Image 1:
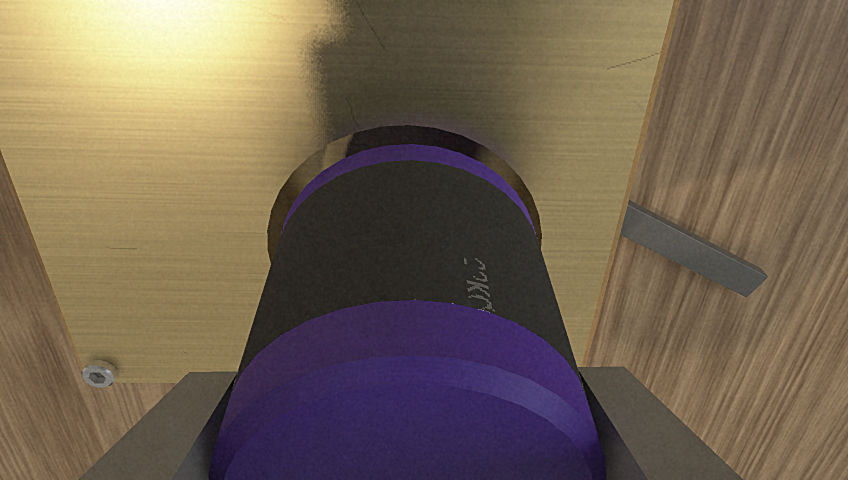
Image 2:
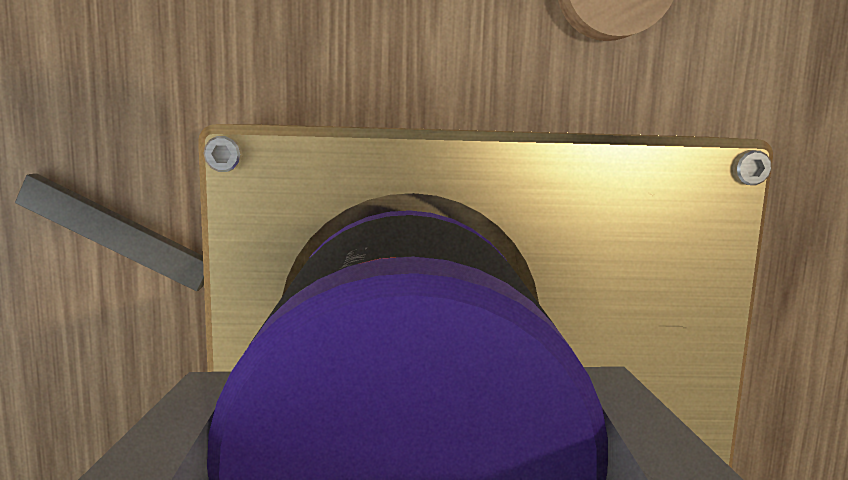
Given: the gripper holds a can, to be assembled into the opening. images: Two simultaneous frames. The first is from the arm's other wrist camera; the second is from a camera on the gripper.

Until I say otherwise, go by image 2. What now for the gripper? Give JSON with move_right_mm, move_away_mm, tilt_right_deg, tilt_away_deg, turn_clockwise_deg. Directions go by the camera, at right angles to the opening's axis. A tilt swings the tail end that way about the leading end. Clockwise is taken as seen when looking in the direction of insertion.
{"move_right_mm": 0.7, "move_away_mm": -0.5, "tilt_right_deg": 0, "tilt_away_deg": 0, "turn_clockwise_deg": 0}
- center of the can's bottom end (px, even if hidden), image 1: (408, 254)
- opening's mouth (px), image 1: (405, 252)
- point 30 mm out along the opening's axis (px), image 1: (405, 363)
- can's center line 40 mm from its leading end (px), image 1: (409, 420)
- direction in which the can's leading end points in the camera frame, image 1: [-0.02, -0.56, 0.83]
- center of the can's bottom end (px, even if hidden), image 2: (407, 327)
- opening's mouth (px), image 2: (410, 322)
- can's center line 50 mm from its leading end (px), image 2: (409, 460)
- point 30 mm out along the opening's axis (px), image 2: (411, 383)
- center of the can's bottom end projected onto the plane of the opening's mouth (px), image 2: (407, 324)
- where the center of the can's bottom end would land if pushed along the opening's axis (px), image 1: (408, 250)
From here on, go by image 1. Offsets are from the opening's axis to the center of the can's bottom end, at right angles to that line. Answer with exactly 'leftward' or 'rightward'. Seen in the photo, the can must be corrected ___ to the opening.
leftward
